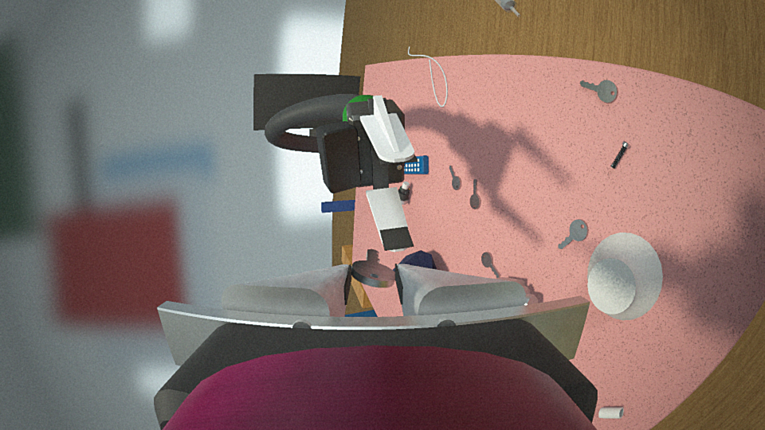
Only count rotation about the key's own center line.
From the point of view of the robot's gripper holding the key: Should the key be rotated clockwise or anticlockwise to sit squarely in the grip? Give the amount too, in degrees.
Anticlockwise, 15°

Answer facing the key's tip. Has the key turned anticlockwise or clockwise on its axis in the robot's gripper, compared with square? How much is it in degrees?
Anticlockwise, 15°

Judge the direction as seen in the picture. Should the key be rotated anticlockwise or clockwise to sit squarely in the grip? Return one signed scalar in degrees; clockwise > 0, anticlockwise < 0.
-15
